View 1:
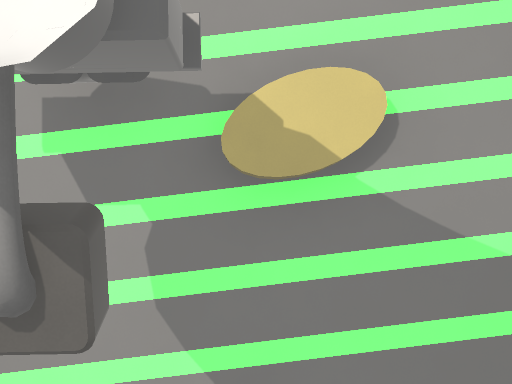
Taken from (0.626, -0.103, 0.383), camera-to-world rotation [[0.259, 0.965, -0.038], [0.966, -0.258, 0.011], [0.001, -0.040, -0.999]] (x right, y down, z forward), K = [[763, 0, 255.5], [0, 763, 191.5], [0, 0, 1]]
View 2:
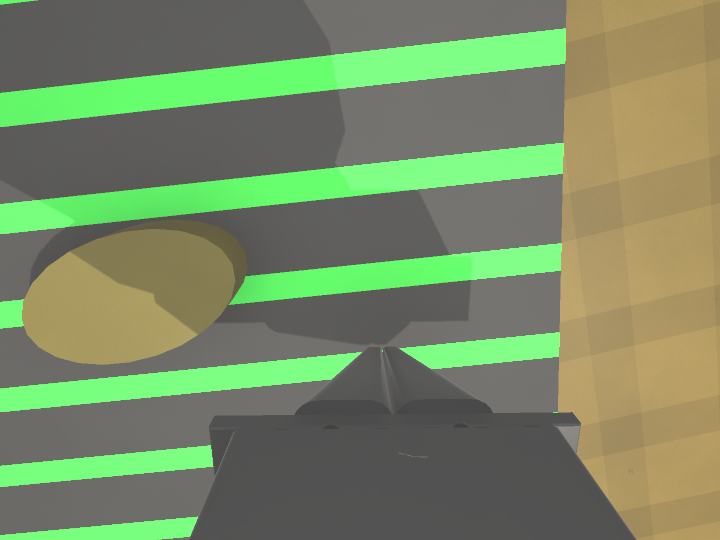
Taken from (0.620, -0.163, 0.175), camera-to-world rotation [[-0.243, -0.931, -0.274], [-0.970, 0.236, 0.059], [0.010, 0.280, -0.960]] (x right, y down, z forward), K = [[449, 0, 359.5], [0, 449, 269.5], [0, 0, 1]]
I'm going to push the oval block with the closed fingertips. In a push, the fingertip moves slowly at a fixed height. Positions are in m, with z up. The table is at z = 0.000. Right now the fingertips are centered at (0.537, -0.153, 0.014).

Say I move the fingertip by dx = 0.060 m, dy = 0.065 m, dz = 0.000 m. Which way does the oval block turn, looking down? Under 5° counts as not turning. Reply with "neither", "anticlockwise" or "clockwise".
anticlockwise

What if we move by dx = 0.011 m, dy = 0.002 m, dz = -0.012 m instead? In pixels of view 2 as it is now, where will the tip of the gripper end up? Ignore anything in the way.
(368, 322)
